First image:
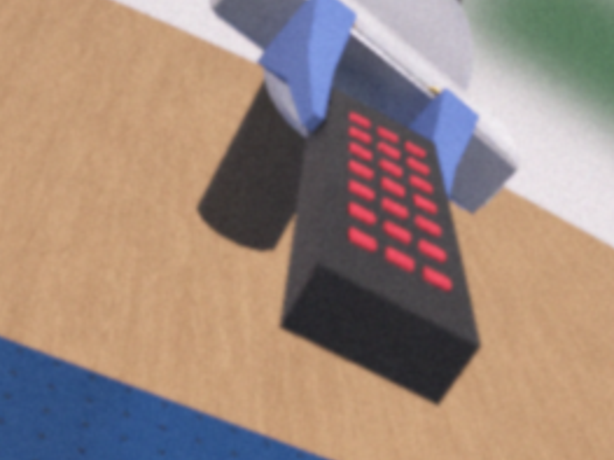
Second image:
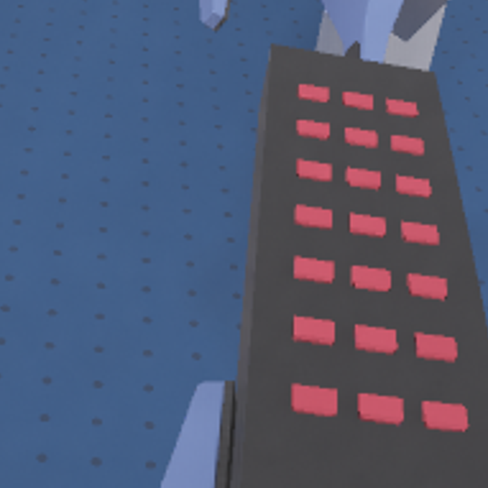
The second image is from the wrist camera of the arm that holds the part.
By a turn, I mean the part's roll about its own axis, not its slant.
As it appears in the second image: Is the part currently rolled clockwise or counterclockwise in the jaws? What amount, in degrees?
clockwise, 11°
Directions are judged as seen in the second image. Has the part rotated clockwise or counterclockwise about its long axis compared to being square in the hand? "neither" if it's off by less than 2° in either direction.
clockwise
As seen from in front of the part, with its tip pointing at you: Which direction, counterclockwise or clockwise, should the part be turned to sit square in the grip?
clockwise
